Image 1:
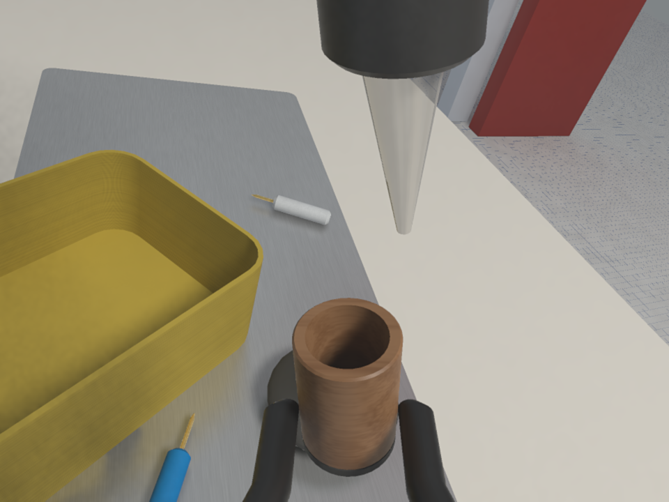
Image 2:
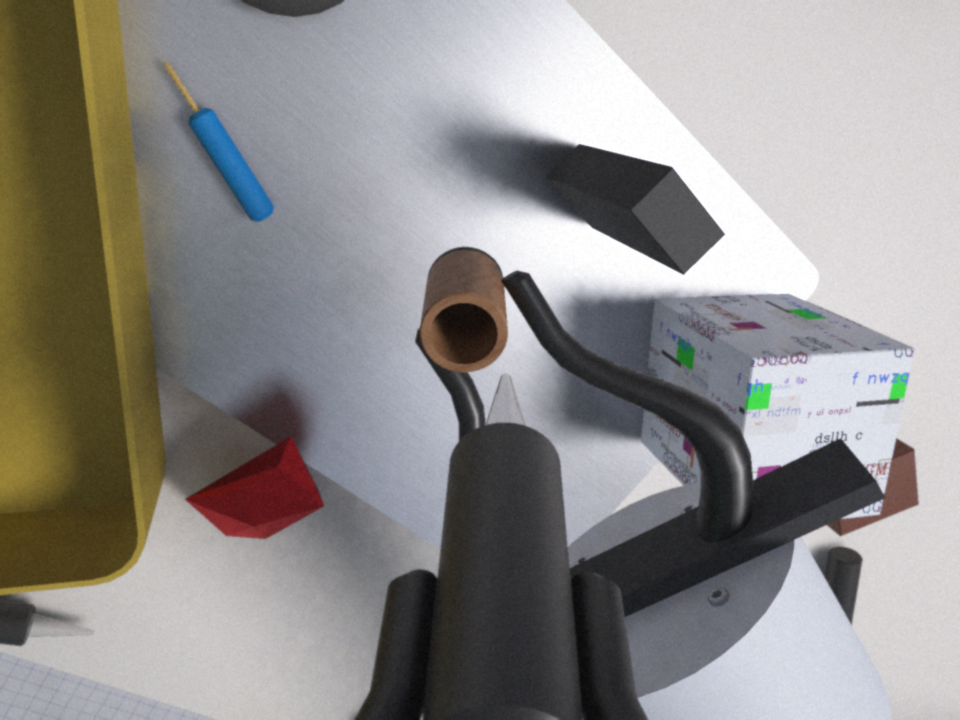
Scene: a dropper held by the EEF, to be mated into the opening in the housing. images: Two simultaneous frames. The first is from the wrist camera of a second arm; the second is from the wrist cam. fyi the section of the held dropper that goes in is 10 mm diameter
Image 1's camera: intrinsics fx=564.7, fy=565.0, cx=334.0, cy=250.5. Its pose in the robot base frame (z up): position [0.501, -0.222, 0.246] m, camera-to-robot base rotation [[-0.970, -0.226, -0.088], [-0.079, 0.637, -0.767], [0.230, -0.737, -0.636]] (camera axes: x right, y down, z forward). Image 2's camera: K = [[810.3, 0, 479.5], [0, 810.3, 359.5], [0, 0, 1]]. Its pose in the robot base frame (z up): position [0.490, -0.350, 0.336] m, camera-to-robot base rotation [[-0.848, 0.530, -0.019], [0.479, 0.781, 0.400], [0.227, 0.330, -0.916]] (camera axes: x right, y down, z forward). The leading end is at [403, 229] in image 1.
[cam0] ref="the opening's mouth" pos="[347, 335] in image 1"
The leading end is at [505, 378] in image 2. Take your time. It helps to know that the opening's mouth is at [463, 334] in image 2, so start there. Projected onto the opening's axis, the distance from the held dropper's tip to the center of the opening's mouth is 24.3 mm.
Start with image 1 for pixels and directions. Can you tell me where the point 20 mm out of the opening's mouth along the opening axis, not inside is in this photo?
[346, 243]

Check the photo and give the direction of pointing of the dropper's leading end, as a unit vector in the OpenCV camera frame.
[0.09, 0.75, 0.66]

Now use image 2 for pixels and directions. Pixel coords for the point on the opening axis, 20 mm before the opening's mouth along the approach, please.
[462, 378]

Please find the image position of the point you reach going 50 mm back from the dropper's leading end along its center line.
[503, 577]

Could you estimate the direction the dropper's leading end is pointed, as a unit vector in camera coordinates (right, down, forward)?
[0.03, -0.51, 0.86]

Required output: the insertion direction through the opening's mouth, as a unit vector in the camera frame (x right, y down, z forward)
[0.00, -0.45, 0.89]

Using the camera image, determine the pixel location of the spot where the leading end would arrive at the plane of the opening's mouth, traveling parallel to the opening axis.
[502, 323]

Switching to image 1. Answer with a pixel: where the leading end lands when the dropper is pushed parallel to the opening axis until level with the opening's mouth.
[396, 345]

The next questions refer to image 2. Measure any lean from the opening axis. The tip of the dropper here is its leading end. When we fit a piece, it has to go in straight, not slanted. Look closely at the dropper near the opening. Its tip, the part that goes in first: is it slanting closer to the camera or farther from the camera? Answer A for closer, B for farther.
A

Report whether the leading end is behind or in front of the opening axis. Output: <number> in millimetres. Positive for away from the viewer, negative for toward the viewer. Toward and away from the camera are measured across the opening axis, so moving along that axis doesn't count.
-2.2

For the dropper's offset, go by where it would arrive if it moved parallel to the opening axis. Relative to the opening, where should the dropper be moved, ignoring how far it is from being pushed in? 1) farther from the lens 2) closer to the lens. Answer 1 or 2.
1

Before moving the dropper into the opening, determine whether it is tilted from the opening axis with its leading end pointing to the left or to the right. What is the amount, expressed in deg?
Right, 2.1°

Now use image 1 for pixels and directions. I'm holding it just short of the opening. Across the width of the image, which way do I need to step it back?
To the left.

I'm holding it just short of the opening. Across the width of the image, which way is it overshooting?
To the right.
